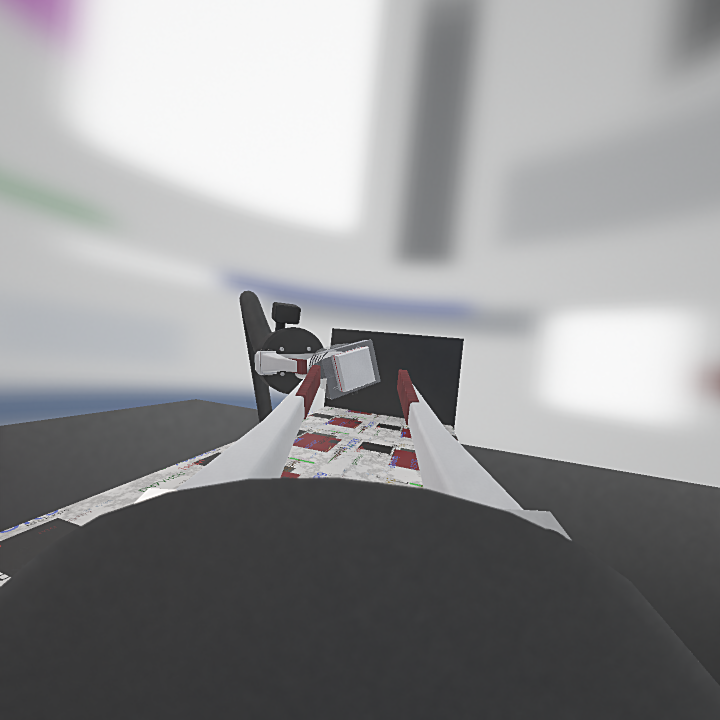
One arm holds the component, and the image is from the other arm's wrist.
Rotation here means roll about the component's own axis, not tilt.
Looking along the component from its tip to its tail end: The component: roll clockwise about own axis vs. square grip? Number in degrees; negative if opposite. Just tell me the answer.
-13

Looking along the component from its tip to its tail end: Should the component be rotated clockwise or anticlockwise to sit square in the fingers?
clockwise
